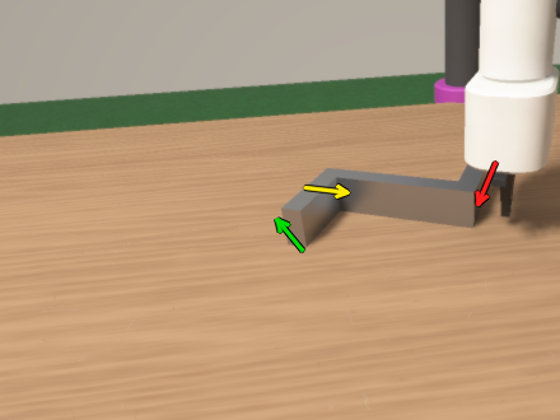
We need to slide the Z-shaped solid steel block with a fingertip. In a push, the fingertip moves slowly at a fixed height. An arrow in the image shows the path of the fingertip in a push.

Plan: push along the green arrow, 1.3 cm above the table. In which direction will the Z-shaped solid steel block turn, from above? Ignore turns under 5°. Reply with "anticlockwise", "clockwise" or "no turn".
clockwise
